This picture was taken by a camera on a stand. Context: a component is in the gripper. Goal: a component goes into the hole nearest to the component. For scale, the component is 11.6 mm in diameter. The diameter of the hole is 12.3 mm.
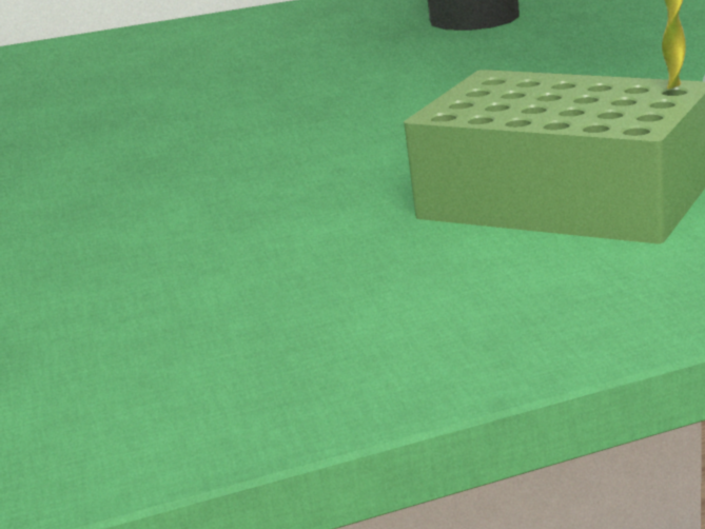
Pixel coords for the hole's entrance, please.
(674, 91)
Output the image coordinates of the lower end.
(674, 85)
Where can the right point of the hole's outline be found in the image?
(687, 91)
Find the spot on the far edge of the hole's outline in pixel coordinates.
(674, 87)
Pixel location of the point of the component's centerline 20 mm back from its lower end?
(673, 44)
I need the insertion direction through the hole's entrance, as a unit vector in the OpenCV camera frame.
[0.07, 0.86, 0.51]
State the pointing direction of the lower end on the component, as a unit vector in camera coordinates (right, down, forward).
[0.07, 0.86, 0.51]
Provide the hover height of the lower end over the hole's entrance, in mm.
2.9
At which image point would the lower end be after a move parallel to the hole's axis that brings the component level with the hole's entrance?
(674, 91)
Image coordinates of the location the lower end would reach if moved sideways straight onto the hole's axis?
(674, 85)
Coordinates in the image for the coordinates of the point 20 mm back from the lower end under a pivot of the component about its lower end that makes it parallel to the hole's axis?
(673, 44)
